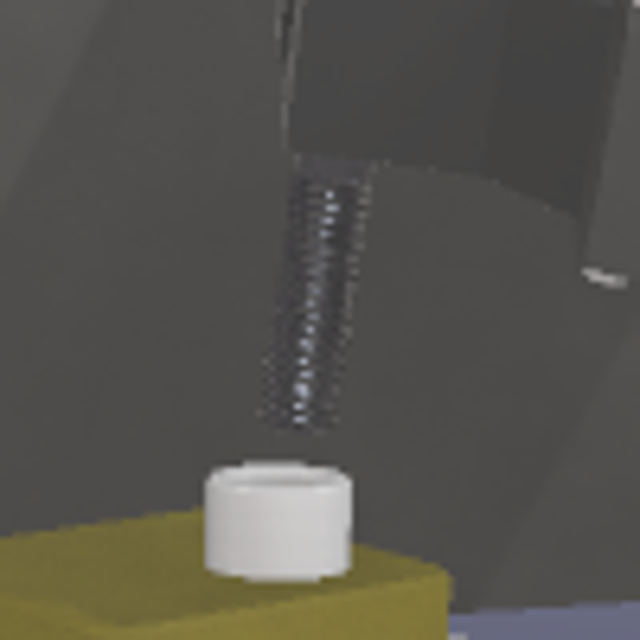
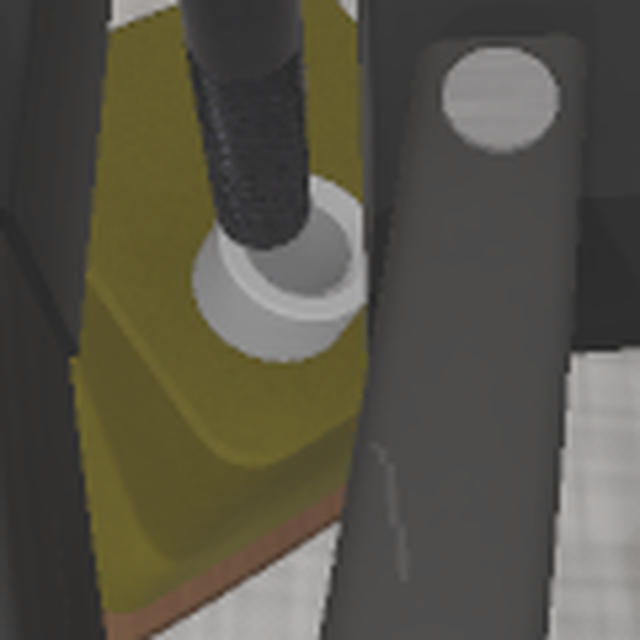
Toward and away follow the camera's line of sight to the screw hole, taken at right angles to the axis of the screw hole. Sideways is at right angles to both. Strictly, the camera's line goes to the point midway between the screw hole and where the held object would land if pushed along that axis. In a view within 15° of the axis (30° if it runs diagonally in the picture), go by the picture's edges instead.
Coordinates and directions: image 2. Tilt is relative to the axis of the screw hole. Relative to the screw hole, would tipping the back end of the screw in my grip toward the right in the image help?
Yes

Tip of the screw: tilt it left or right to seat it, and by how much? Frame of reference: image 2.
Left by 14°

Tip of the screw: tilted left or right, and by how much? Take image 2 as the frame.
Right by 14°

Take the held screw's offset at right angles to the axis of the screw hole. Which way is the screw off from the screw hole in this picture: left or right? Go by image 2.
left

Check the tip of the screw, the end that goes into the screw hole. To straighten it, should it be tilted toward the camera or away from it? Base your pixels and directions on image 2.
Toward the camera

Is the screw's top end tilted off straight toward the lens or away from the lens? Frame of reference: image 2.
Toward the lens, 14 degrees.

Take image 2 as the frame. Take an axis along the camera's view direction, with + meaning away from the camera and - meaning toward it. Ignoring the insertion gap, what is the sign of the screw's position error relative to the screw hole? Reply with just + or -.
-
